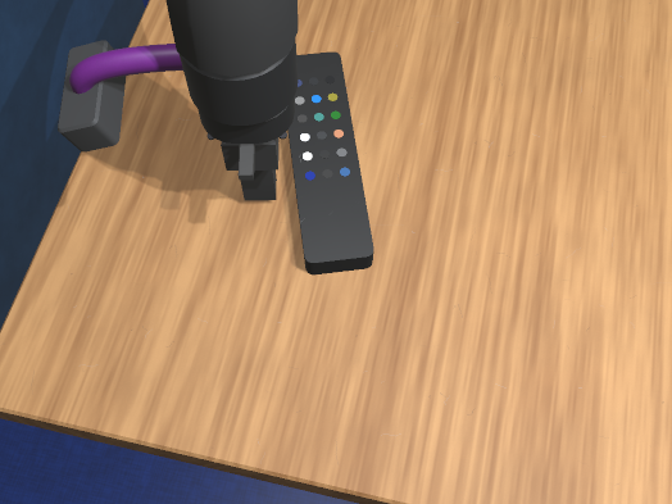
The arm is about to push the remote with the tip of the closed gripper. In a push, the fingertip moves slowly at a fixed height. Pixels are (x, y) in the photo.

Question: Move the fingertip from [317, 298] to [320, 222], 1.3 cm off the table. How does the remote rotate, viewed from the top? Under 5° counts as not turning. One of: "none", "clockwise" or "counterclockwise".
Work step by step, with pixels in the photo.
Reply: In the photo, it goes mostly up.
The center of mass is at [324, 157]. Projected to the push's height, it's at [323, 153].
The push's line passes through the center of mass.
Pushing up, through the center of mass, slides it with almost no turn.
Answer: none
